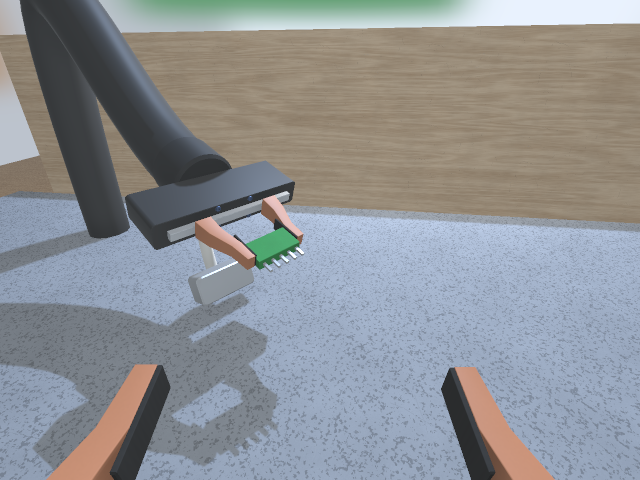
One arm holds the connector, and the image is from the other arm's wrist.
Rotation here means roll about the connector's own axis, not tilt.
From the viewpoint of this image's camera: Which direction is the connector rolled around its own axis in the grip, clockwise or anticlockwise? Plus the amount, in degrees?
6 degrees anticlockwise
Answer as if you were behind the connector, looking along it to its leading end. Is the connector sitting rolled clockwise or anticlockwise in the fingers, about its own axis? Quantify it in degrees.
6 degrees clockwise
